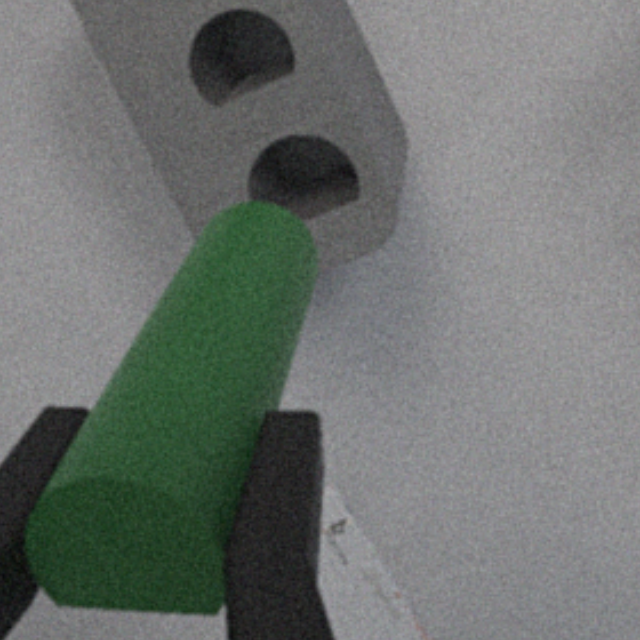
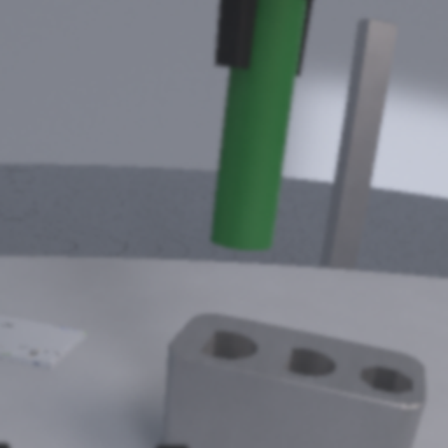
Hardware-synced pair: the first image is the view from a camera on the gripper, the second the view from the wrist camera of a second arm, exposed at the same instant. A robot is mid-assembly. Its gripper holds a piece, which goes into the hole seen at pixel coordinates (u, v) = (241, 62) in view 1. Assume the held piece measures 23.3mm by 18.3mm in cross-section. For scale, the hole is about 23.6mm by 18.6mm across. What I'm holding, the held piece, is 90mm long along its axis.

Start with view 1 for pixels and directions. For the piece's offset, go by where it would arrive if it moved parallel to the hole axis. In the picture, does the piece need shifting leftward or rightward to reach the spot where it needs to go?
It needs shifting leftward.

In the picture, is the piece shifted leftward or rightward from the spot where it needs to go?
It's shifted rightward.

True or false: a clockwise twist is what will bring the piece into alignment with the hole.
False

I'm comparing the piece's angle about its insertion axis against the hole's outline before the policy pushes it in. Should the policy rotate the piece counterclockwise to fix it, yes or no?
Yes.

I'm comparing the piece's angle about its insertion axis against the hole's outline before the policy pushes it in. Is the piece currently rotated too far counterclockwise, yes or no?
No.

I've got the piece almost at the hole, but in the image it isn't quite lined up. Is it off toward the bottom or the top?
bottom
